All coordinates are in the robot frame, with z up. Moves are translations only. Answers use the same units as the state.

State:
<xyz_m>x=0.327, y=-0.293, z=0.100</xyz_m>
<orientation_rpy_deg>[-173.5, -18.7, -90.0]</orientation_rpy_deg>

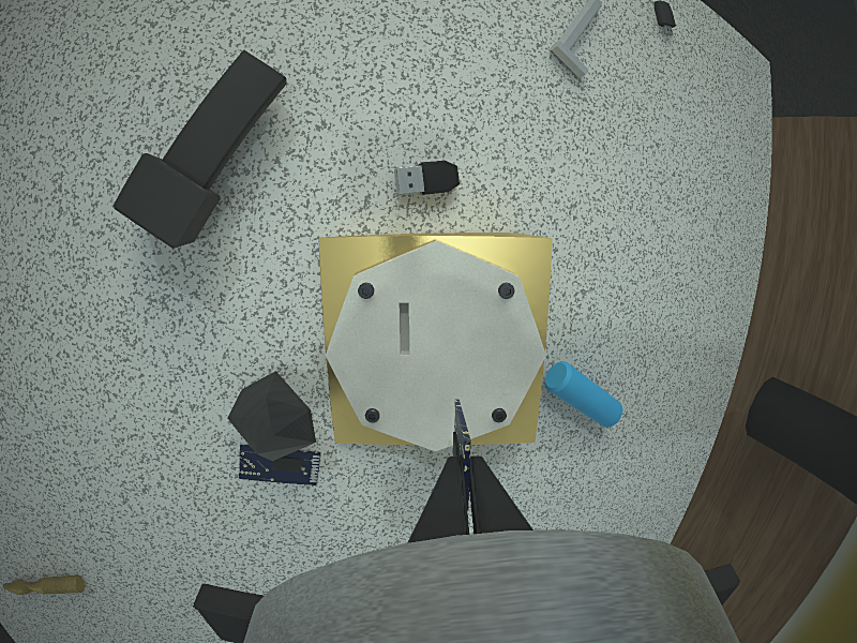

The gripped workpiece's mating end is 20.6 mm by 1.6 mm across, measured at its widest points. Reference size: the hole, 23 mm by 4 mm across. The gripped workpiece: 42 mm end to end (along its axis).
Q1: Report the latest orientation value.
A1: [-173.5, -18.7, -90.0]
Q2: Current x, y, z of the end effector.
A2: x=0.327, y=-0.293, z=0.100
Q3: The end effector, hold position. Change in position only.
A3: x=0.000, y=0.000, z=0.000
